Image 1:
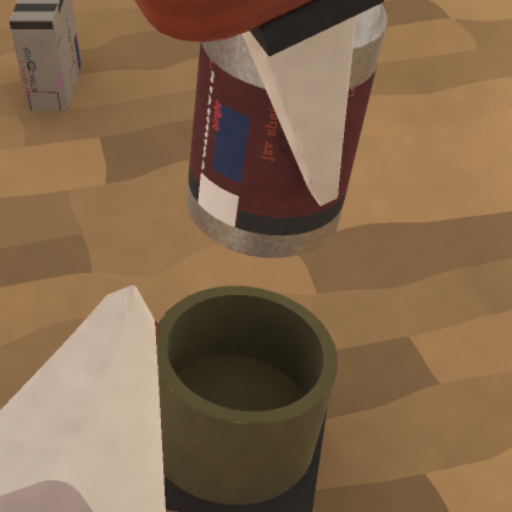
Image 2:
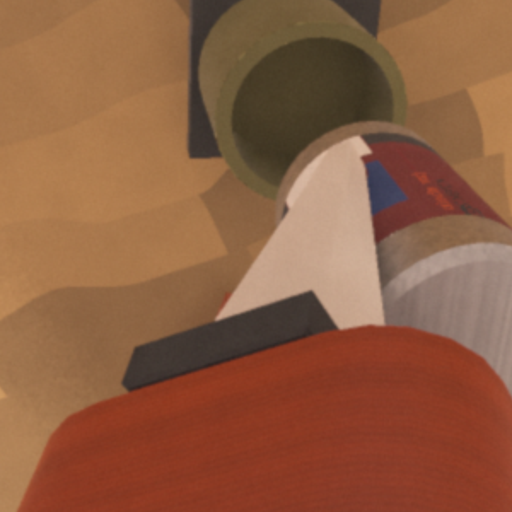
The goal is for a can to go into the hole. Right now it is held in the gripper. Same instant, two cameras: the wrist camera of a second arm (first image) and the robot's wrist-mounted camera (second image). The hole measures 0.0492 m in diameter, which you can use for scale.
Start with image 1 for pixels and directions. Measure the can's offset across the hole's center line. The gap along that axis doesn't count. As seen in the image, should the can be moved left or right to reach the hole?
Right
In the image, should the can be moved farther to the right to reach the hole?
Yes
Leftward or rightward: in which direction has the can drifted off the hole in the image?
Leftward
